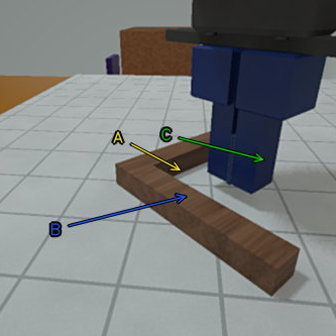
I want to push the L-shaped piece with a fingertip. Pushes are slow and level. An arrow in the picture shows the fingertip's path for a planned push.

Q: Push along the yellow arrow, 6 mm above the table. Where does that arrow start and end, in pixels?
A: From (131, 144) to (179, 169)

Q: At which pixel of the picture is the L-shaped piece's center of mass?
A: (192, 176)

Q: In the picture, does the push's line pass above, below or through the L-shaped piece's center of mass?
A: Through it

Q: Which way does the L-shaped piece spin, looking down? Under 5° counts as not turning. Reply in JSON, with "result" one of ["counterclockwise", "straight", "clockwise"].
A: {"result": "straight"}
